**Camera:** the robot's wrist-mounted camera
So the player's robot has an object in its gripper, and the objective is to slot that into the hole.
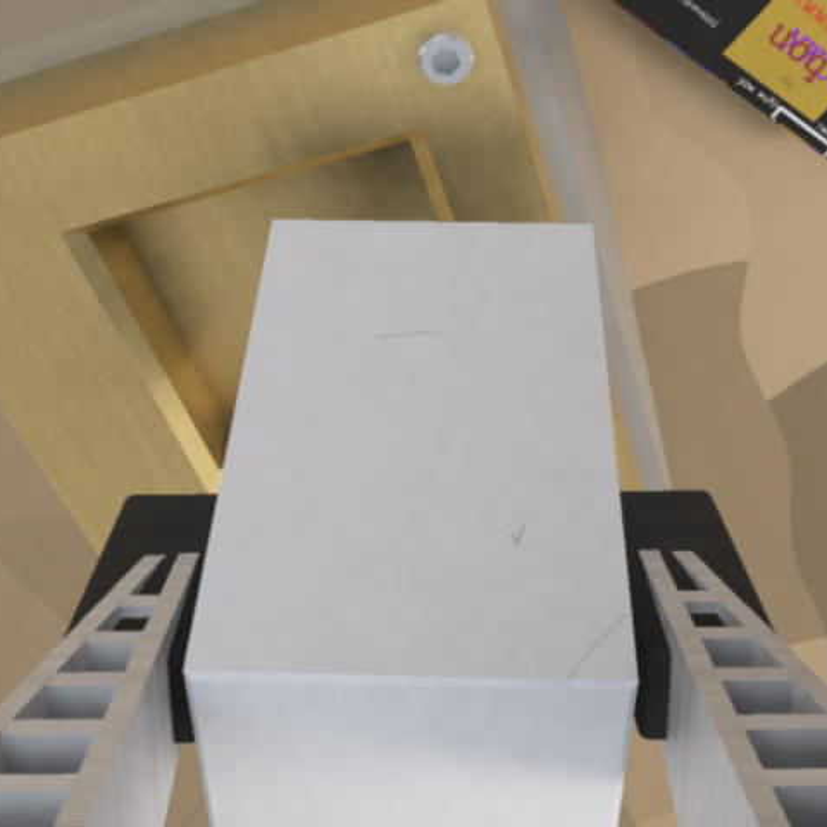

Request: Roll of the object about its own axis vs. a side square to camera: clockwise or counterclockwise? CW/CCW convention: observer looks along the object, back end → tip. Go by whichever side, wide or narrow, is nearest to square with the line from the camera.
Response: counterclockwise
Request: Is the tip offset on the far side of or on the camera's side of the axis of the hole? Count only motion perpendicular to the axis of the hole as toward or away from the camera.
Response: camera's side
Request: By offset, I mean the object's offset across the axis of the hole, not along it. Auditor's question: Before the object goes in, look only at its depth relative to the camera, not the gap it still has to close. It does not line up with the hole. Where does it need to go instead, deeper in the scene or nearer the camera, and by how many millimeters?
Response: Deeper in the scene, 7.3 mm
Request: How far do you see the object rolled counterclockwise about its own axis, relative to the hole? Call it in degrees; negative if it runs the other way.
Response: -17
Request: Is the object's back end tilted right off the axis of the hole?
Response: no
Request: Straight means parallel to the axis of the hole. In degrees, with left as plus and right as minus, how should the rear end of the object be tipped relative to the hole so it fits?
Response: -3°
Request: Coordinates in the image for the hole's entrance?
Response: [304, 329]
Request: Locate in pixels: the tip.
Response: [431, 345]
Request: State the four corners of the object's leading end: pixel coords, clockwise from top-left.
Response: [278, 221], [587, 225], [567, 455], [296, 449]
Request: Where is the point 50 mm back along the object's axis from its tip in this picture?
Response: [415, 713]
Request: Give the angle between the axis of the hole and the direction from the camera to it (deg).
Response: 37°
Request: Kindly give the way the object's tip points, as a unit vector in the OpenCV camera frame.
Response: [0.04, -0.66, 0.75]
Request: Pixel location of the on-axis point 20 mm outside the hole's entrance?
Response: [296, 441]
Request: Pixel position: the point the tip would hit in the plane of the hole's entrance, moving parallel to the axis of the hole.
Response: [429, 282]
